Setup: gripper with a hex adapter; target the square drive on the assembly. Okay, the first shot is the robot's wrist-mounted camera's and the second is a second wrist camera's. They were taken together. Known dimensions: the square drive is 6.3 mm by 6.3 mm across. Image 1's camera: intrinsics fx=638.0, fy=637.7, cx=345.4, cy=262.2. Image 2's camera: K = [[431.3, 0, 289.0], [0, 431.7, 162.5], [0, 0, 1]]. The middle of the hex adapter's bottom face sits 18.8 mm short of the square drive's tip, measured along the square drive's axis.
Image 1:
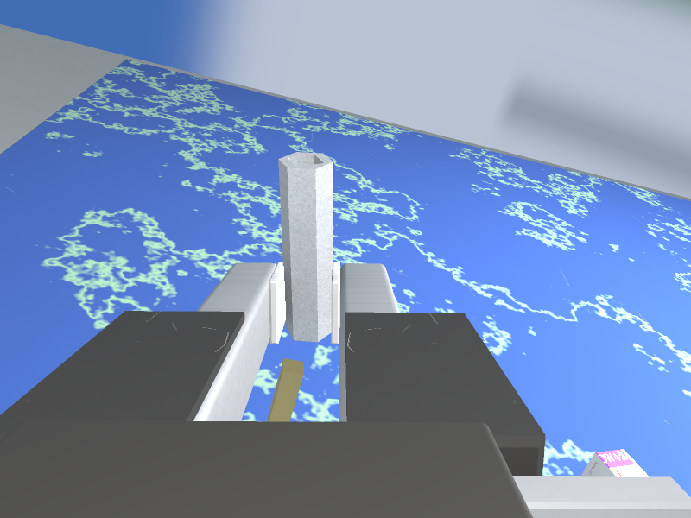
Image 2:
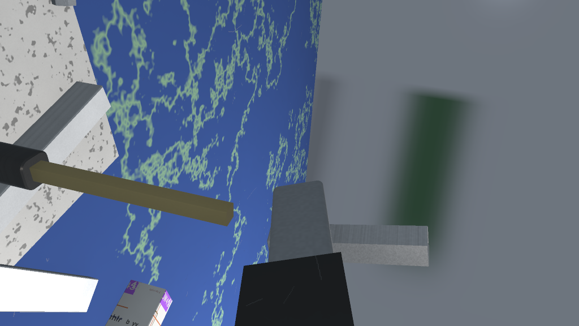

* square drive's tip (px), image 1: [293, 366]
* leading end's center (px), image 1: [309, 330]
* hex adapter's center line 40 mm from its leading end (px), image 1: [306, 193]
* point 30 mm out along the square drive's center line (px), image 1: [317, 281]
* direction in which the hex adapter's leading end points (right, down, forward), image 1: [-0.01, 0.88, 0.48]
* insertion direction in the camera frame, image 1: [-0.26, 0.86, 0.45]
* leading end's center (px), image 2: [274, 241]
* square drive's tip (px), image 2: [230, 214]
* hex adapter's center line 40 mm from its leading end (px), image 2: [398, 245]
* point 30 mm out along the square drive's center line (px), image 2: [312, 233]
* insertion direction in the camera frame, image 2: [-0.96, -0.19, 0.21]
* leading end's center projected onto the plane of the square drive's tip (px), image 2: [221, 228]
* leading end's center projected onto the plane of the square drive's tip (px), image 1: [294, 383]
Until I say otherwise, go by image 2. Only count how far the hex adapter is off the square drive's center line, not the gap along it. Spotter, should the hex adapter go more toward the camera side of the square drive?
No
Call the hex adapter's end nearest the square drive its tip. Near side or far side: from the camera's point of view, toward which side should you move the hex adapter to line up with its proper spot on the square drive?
Far side
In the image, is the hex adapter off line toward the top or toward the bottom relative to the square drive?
Toward the bottom
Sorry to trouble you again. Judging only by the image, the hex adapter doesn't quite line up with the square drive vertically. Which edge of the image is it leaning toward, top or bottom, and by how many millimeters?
Bottom, 5.4 mm
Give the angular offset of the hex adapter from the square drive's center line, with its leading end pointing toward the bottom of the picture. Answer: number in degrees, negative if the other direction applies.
11
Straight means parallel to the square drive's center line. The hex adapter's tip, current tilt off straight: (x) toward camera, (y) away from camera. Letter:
y
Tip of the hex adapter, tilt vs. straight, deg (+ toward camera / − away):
-10°
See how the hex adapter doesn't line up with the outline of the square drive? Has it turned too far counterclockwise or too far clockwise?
counterclockwise
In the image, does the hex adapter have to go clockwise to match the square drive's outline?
Yes.
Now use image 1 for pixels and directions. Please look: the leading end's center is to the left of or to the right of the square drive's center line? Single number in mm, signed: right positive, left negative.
1.6
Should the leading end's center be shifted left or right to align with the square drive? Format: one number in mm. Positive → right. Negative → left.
-1.6
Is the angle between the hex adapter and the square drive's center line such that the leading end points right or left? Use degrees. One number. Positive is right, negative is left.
14
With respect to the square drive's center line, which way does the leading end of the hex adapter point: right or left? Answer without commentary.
right
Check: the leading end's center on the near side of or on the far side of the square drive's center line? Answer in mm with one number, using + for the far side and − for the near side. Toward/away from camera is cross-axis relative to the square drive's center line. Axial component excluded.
-7.4
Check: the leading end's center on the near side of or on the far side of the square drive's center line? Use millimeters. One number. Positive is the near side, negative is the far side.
7.4
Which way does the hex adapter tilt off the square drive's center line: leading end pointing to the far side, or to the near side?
far side
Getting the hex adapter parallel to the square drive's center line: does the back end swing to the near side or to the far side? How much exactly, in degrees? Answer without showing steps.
far side, 2°
